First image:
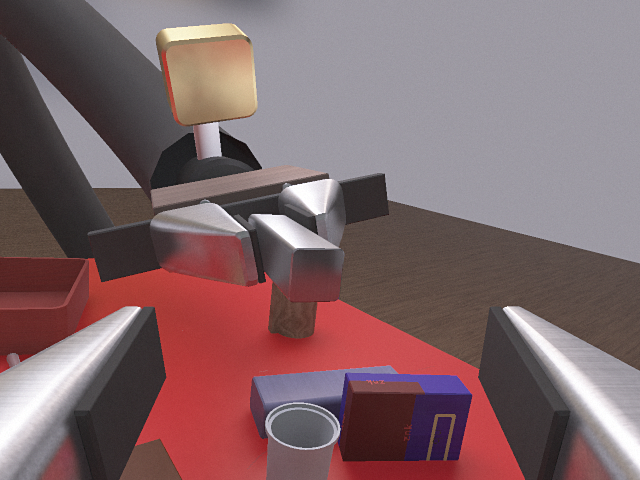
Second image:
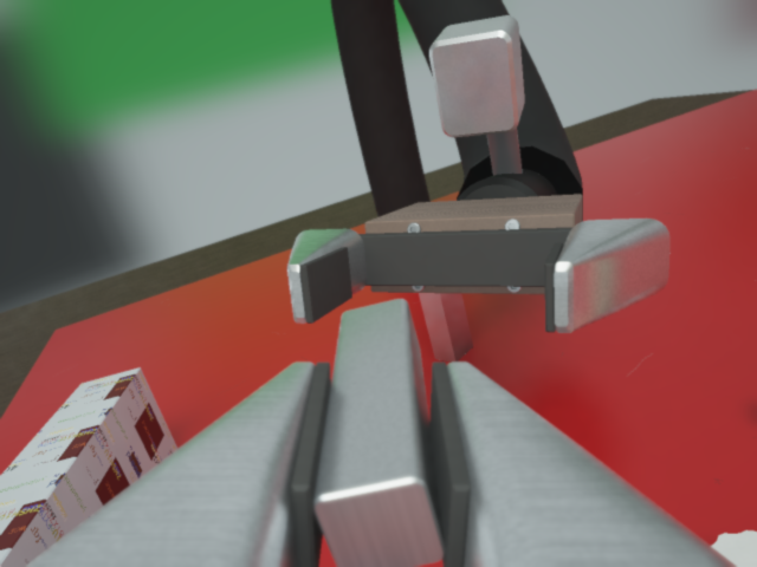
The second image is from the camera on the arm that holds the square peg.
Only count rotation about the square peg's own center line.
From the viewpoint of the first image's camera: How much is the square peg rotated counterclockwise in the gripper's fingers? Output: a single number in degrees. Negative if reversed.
-15

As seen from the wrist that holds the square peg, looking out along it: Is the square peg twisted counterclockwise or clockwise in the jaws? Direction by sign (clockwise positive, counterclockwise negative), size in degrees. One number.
-15

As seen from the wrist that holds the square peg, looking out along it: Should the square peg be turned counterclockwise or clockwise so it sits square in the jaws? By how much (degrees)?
Clockwise, 15°

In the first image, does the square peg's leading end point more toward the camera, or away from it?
Toward

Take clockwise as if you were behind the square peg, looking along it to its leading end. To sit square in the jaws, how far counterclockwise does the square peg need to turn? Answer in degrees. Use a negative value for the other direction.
-15
